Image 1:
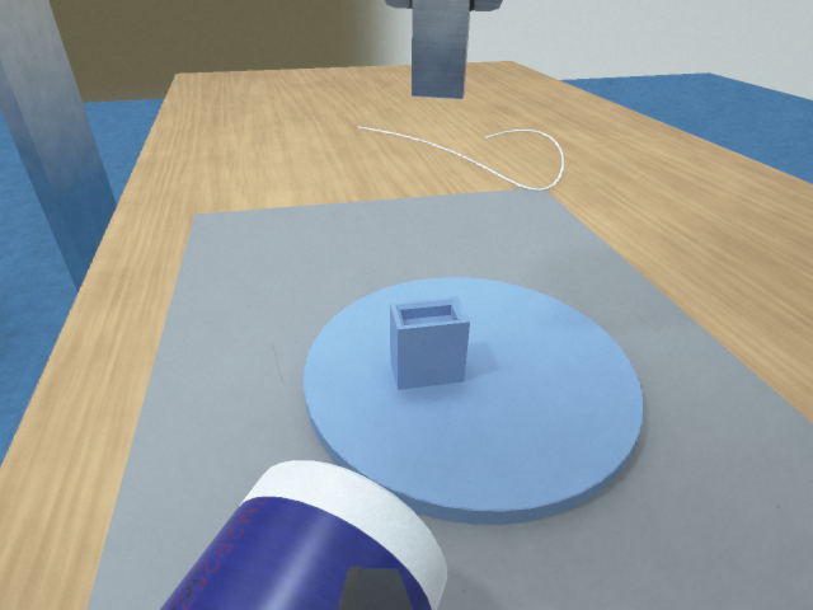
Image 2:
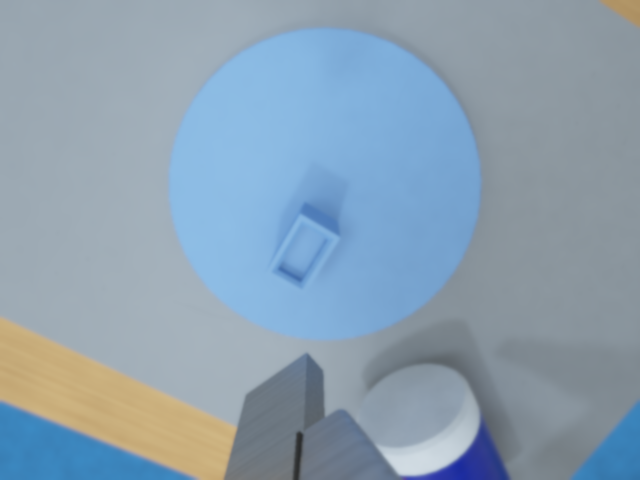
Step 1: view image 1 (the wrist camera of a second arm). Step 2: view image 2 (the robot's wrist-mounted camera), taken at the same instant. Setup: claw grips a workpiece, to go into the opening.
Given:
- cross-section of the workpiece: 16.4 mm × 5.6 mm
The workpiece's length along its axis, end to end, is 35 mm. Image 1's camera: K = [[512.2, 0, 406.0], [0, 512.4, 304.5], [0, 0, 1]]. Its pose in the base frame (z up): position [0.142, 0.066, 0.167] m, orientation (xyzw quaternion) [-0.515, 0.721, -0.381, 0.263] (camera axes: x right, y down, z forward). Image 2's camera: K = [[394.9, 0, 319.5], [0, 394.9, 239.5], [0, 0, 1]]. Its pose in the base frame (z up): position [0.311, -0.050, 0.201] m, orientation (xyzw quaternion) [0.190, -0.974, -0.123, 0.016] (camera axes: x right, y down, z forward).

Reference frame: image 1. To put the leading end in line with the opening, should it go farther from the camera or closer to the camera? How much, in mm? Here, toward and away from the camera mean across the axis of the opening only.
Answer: 2.2 mm farther
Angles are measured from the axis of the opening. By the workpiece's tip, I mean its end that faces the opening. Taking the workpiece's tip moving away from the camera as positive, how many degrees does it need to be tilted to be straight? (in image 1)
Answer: -2.3°
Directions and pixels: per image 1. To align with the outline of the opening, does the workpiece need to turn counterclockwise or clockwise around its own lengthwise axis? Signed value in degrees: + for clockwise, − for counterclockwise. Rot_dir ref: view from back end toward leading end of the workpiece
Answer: -21.5
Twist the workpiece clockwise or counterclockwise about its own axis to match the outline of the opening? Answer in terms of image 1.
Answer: counterclockwise
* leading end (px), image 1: (438, 95)
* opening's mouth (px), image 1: (429, 311)
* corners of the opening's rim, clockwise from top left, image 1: (400, 306), (451, 301), (458, 317), (405, 323)
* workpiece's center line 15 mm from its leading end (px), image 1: (440, 43)
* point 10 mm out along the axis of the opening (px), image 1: (430, 292)
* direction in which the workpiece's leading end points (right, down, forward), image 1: [0.00, 0.80, 0.60]
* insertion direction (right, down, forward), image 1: [-0.01, 0.82, 0.57]
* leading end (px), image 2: (284, 381)
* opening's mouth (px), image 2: (302, 255)
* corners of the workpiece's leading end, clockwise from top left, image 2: (246, 393), (306, 350), (323, 369), (263, 410)
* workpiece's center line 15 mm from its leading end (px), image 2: (277, 435)
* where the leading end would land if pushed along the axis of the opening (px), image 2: (305, 259)
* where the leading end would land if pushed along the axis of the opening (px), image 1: (428, 315)
